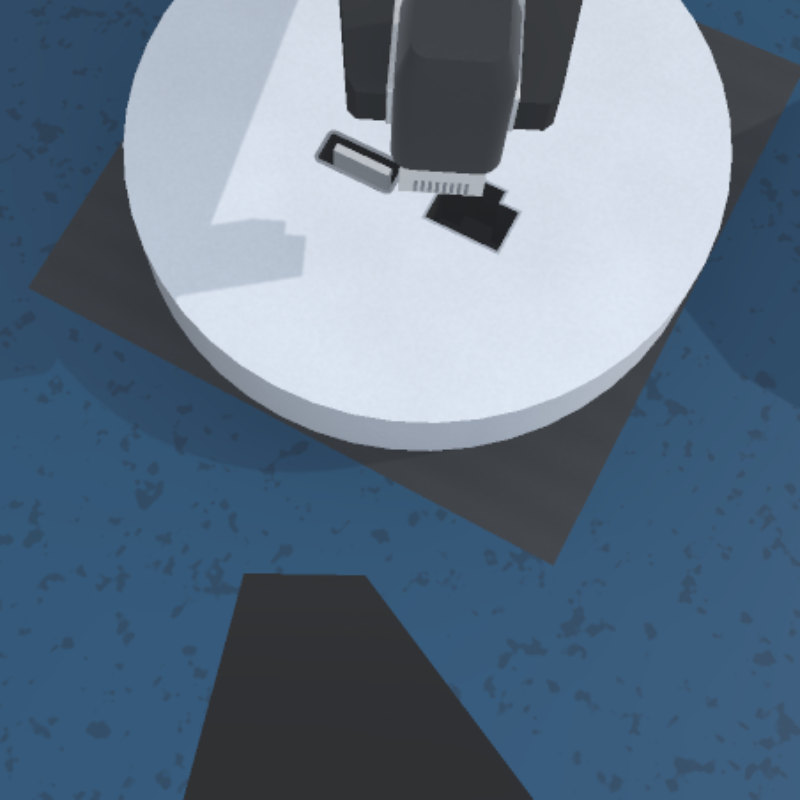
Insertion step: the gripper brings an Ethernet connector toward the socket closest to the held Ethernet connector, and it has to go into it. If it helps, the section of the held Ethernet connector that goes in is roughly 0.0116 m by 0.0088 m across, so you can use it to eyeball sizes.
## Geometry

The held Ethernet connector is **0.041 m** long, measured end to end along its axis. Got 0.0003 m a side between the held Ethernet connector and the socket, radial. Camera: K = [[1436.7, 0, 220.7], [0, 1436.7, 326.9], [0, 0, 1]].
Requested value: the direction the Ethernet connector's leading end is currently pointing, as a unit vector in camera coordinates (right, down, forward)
[0.09, 0.33, 0.94]

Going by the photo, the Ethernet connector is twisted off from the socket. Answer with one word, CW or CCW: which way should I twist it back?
CW

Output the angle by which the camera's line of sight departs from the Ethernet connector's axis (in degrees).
25°

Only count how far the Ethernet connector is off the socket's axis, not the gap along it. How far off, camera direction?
2.9 mm too close to the camera.

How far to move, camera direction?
2.9 mm away from the camera.

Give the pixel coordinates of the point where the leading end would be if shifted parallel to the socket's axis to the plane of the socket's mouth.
(434,226)

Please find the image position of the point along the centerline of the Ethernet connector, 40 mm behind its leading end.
(461,22)

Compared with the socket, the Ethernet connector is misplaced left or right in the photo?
Left

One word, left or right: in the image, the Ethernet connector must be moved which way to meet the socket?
right

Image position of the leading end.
(441,172)

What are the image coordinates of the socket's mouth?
(471,214)

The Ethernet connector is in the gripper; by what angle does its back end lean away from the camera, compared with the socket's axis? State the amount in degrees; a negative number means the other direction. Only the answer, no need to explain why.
0

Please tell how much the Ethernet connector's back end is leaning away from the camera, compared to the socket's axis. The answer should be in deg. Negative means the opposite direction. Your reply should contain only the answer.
0

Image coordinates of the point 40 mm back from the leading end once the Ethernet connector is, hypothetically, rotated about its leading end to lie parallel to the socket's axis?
(461,22)

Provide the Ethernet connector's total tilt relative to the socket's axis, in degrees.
0°
